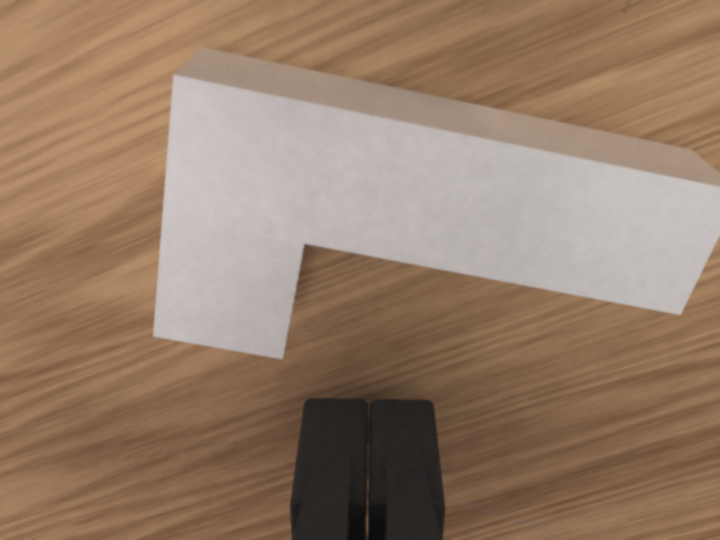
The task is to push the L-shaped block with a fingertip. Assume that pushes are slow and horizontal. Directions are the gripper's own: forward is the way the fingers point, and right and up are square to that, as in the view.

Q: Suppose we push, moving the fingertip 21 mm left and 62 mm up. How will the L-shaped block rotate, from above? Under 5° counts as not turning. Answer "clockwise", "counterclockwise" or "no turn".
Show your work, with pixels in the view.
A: The push goes from [368, 436] to [213, 70].
In the view, it goes mostly up.
The center of mass is at [395, 199]. Projected to the push's height, it's at [395, 193].
The push's line passes left of the center of mass.
Pushing up, left of the center of mass, turns it clockwise.
Answer: clockwise

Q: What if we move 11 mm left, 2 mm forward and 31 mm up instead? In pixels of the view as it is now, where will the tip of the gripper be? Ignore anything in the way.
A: [301, 271]

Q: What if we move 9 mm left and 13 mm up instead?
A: [311, 376]
